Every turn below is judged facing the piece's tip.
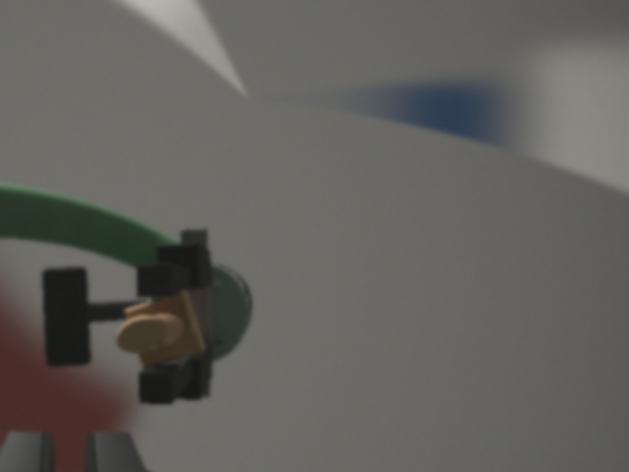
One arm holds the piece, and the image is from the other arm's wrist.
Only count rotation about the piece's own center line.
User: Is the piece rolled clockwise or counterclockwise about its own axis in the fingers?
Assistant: Counterclockwise
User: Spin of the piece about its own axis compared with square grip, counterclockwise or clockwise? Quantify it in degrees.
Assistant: 17° counterclockwise
